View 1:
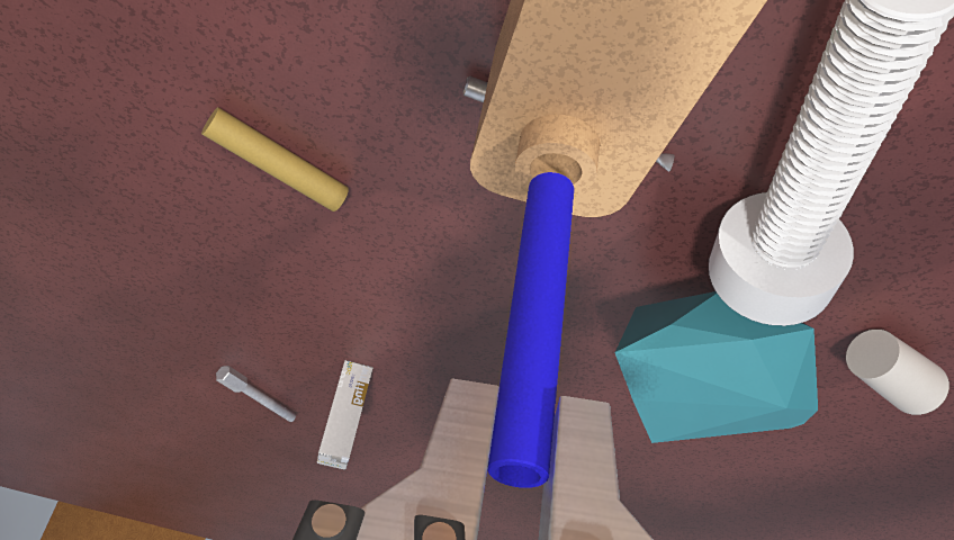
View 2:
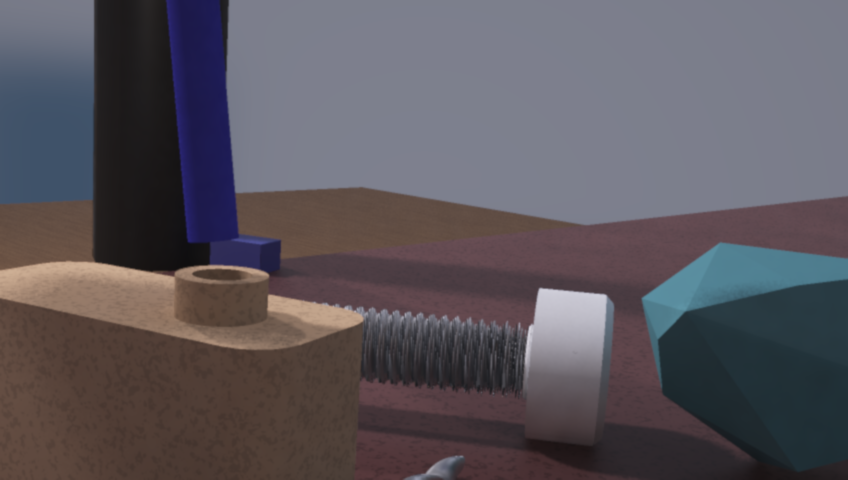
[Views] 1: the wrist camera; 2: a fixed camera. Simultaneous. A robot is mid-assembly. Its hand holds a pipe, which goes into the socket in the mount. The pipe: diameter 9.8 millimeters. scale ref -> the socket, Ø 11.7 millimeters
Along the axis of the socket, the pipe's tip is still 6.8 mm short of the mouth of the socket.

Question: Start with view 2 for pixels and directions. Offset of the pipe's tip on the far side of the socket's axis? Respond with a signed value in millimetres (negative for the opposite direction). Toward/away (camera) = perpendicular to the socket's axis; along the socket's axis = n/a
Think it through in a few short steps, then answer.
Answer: View 2: tip at (213,239), socket at (222,274)
View 1: tip at (551,189), socket at (555,171)
Let g be the gap along the axis, d the offset away from view 2's camera, and s the offset to the right in view 2
s ≈ -1.9 mm
In view 2 it looks 6.8 mm out along the axis: 0.98 g + 0.2 d = 6.8
In view 1 it looks -0.4 mm across the axis (right is positive): 0.9 d + 0.43 s = -0.4
Solving: g = 6.8 mm, d = 0.5 mm
So: +0.5

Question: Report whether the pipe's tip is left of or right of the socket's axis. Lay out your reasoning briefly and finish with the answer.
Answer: Tip at (213,239), socket at (222,274)
Gap along the axis ≈ 6.8 mm
Pushed straight in, it lands at (212,273)
Its miss has a component of 9.9 px left
Scale that way ≈ 5.19 px/mm
Offset = 9.9 / 5.19 = 1.9 mm
So: left

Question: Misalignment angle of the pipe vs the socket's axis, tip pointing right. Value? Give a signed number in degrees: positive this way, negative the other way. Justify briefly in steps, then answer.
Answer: Tip at (213,239)
30 mm back along its center line: (200,84)
If it were straight, that would be at (218,84)
The difference has a component of 18.6 px left
At about 5.34 px/mm, that's 18.6 / 5.34 = 3.5 mm
Its tail end leans asin(3.5 / 30) = 7° that way, so its tip points right
So: +7

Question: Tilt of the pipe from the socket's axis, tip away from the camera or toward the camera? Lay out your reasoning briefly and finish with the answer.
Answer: If it were straight, the pipe would be seen about 80° from end-on
It's seen about 85° from end-on
Its tail end leans 85 - 80 = 5° away from the camera, so its tip points toward the camera
So: toward
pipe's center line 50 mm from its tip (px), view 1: (527,391)
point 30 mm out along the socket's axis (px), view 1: (539,285)
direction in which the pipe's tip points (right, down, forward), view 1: [0.15, -0.76, 0.63]
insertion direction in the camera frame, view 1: [0.16, -0.84, 0.52]
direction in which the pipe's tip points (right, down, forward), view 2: [0.06, 0.99, 0.11]
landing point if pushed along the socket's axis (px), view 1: (554,165)

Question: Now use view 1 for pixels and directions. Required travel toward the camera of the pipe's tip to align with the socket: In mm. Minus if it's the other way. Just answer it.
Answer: -1.9

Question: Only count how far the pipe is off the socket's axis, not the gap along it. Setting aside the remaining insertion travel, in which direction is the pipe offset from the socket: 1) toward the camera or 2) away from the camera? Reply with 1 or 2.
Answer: 1
